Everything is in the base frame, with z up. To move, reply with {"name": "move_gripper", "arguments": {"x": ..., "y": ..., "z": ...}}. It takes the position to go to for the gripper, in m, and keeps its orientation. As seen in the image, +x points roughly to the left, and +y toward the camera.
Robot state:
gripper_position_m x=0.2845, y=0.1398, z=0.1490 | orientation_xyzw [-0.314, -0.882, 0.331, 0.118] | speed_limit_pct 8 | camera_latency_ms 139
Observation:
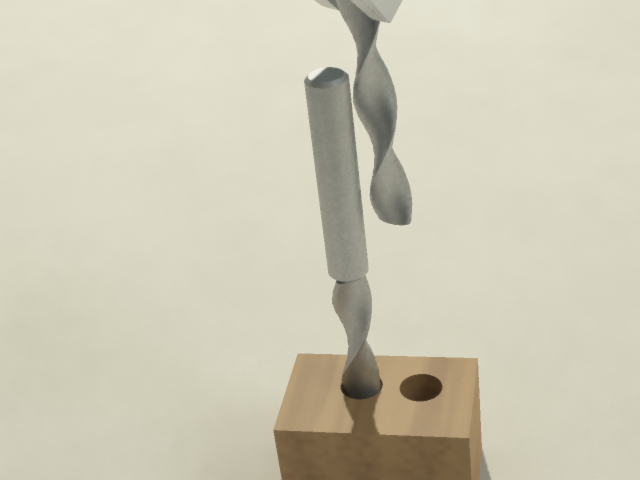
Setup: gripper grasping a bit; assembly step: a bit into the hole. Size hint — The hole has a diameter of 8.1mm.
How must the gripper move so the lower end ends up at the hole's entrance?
{"name": "move_gripper", "arguments": {"x": 0.2818, "y": 0.1446, "z": 0.1146}}
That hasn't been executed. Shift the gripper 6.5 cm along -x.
{"name": "move_gripper", "arguments": {"x": 0.2195, "y": 0.1398, "z": 0.1490}}
